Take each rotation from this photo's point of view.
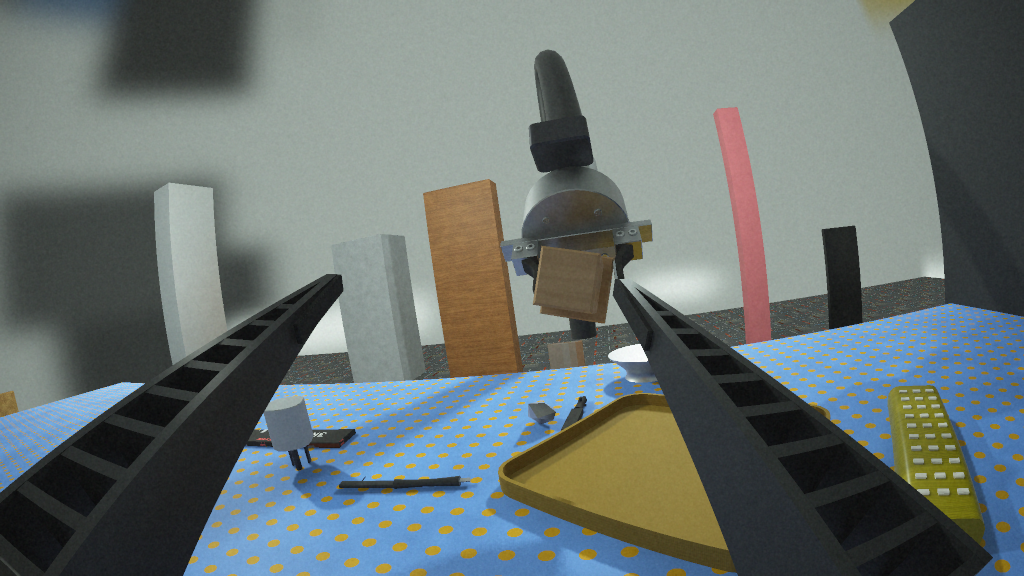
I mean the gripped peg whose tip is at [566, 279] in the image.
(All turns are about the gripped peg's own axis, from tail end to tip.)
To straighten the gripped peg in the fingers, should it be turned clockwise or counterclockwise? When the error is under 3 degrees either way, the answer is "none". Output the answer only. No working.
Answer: counterclockwise
